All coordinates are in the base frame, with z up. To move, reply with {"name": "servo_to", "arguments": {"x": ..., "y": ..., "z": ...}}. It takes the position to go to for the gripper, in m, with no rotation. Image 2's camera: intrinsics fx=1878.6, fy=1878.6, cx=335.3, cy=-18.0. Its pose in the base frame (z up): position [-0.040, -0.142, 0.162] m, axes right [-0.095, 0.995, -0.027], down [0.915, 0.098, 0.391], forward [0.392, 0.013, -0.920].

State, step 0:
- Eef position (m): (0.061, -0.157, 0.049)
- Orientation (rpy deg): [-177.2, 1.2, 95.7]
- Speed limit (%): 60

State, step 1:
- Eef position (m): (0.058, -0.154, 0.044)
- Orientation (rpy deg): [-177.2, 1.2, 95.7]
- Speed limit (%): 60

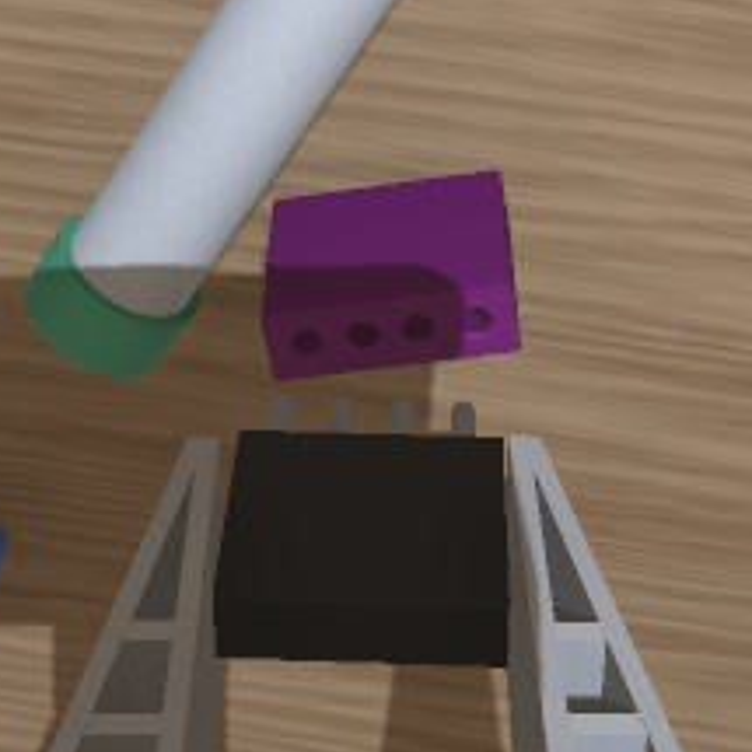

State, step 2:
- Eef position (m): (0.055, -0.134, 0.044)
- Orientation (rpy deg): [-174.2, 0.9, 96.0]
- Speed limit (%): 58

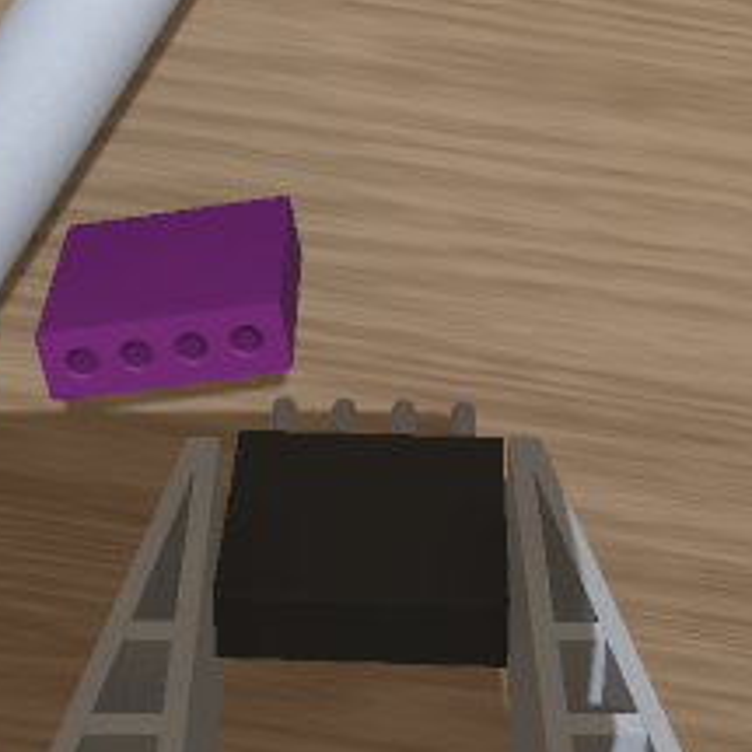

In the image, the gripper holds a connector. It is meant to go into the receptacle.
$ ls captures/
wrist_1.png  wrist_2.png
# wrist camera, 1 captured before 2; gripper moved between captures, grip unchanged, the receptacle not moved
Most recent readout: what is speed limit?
58%
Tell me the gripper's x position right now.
0.055
